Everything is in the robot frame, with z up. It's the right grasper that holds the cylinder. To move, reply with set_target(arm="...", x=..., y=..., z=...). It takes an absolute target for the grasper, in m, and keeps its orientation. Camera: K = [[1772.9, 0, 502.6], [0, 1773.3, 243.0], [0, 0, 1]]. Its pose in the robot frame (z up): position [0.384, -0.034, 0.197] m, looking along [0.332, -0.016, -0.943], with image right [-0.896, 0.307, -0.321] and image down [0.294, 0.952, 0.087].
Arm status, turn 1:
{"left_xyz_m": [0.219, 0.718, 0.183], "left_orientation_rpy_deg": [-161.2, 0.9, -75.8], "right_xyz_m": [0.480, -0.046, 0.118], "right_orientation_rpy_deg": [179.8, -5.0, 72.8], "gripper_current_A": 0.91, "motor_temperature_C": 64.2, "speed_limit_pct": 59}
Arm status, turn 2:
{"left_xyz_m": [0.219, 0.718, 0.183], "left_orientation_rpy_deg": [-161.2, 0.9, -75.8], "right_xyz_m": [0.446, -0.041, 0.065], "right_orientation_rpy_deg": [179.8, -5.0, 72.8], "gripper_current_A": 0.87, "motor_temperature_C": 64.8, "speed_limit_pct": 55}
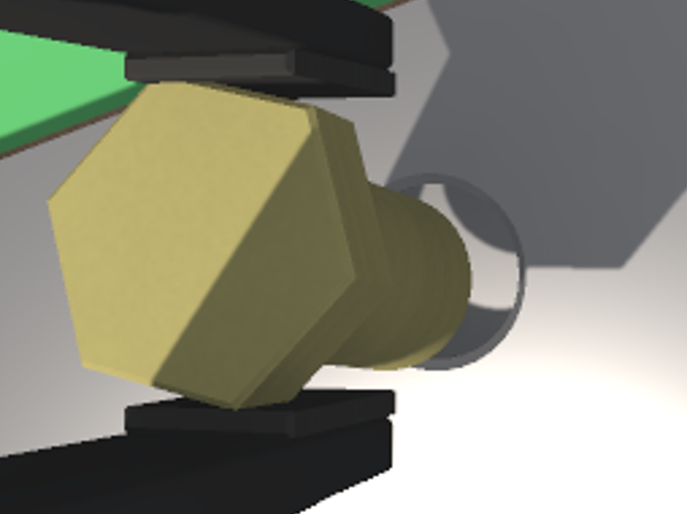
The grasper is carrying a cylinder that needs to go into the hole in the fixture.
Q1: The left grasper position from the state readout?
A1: [0.219, 0.718, 0.183]
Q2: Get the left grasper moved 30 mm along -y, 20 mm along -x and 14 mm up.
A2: set_target(arm="left", x=0.199, y=0.688, z=0.197)
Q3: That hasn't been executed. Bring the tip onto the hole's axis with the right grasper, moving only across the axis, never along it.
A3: set_target(arm="right", x=0.445, y=-0.041, z=0.065)
